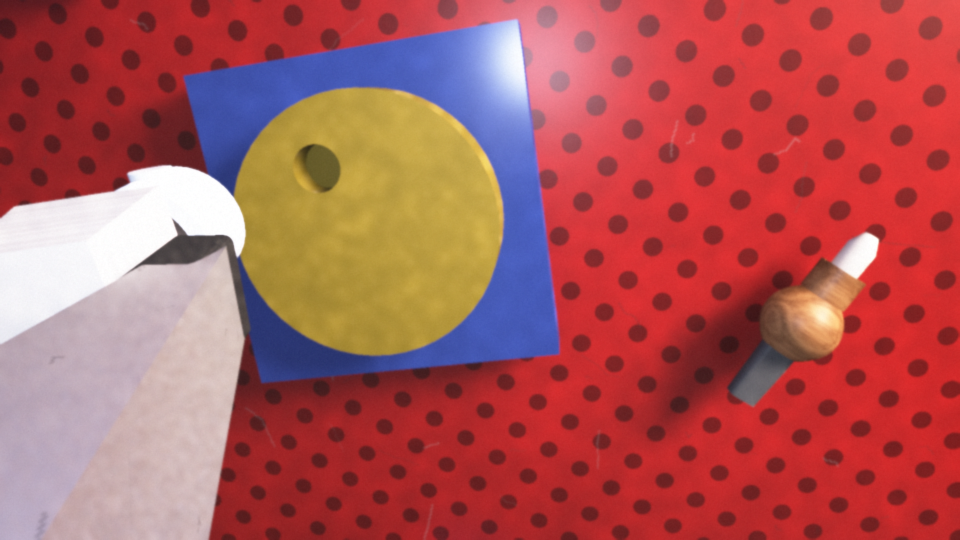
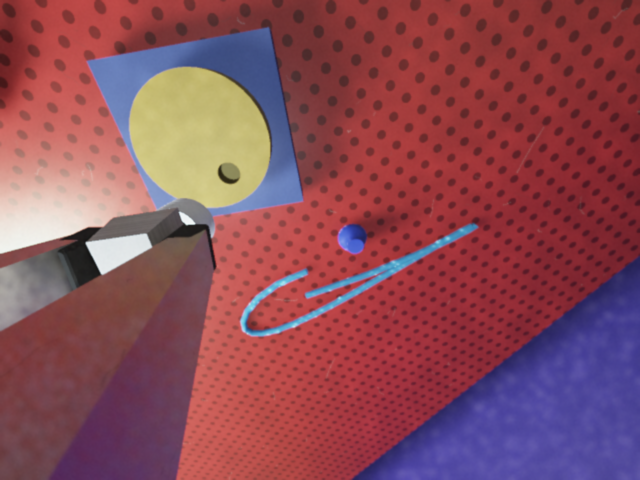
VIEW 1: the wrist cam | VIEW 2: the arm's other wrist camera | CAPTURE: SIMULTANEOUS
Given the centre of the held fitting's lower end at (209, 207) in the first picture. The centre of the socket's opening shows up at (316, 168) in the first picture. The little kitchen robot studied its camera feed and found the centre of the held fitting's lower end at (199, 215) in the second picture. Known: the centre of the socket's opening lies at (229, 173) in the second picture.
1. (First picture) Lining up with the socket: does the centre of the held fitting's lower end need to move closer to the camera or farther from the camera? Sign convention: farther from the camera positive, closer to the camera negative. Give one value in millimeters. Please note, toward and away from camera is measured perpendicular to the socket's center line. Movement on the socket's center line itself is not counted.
0
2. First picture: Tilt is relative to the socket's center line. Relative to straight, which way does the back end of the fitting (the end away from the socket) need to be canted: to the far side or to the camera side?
Far side
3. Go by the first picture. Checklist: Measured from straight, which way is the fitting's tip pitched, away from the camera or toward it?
The tip is pitched 2° away from the camera.
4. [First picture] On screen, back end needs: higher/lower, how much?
Higher, 8°
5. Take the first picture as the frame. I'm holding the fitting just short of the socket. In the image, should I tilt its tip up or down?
Down
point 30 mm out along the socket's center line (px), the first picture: (275, 183)
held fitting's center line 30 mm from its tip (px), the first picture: (132, 263)
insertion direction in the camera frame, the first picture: [0.11, -0.27, 0.96]
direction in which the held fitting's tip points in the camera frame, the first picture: [0.03, -0.38, 0.92]
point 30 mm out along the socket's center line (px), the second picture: (217, 189)
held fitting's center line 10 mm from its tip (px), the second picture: (189, 222)
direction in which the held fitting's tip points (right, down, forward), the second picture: [0.02, -0.39, 0.92]
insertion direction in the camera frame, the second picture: [-0.06, -0.49, 0.87]
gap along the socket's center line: 63 mm
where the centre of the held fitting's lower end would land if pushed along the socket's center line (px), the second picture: (228, 173)
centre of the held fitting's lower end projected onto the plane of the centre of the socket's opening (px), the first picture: (317, 168)
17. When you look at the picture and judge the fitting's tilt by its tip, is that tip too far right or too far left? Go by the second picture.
The tip is too far right.
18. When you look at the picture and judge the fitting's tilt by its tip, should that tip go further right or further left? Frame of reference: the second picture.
The tip should go further left.
